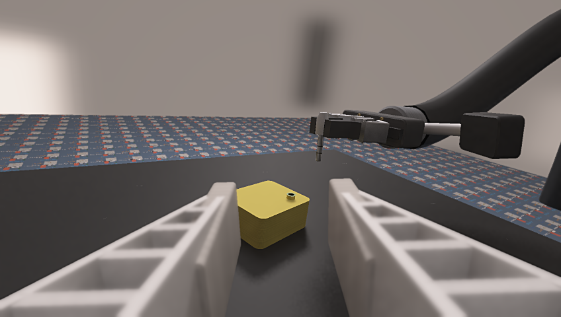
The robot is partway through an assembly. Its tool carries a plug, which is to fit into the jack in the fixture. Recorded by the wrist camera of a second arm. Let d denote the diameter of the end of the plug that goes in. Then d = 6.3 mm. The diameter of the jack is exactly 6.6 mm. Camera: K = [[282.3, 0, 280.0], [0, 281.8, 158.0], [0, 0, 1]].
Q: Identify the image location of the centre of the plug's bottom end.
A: (318, 161)
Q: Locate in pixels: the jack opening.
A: (291, 194)
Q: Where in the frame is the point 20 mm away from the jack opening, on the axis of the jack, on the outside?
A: (293, 177)
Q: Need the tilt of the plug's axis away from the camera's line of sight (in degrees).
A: 77.8°
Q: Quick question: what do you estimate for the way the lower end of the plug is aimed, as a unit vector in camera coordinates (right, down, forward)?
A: [-0.07, 0.97, 0.21]
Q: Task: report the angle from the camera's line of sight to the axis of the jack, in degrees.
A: 66.0°
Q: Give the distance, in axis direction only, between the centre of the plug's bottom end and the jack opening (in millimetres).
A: 37.0 mm
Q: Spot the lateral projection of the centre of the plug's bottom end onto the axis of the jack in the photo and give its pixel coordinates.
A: (295, 162)
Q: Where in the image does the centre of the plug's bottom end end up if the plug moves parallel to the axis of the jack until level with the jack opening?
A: (313, 191)
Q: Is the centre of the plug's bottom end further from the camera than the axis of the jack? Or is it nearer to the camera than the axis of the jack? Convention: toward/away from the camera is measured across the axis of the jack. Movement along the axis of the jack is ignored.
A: further
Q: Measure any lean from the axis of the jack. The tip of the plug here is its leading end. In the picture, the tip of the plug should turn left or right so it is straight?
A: left
